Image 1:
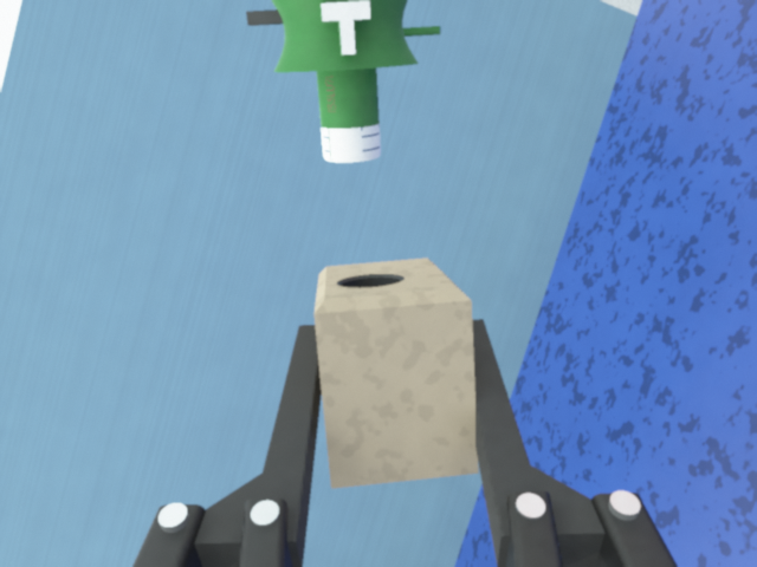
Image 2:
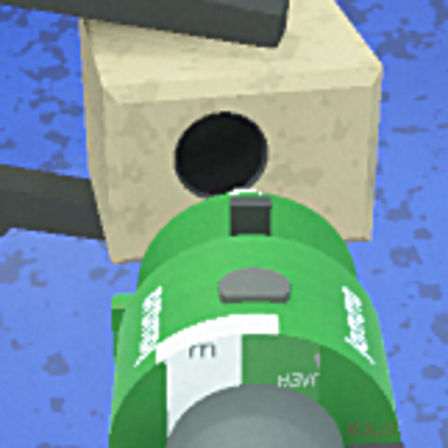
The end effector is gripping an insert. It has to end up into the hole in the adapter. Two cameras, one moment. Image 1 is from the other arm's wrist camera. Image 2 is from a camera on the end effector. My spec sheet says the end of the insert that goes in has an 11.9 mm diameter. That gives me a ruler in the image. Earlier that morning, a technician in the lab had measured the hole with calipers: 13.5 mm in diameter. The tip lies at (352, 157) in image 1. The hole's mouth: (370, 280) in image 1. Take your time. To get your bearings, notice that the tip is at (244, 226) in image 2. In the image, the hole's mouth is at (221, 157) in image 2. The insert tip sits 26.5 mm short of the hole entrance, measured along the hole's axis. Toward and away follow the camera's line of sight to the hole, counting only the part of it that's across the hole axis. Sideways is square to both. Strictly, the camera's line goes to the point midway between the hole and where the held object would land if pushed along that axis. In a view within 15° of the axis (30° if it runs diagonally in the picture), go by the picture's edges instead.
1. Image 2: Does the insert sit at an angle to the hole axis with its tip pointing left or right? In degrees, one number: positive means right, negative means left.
10

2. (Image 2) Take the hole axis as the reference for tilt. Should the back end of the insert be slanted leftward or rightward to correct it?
It should be slanted rightward.

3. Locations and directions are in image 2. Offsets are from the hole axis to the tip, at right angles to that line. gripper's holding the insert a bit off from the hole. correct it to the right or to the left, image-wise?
to the right

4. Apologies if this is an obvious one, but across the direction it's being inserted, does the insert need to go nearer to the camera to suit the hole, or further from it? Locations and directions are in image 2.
further
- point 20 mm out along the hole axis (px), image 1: (363, 188)
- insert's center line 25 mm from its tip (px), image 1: (343, 25)
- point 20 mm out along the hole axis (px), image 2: (247, 216)
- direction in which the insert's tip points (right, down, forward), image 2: [-0.02, -0.57, 0.82]
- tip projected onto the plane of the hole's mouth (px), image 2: (210, 146)
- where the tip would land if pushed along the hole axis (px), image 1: (362, 282)

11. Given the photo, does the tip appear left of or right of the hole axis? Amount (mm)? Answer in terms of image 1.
left, 1.8 mm

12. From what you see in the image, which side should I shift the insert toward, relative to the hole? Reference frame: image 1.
The right

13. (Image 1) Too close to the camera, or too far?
Too close.
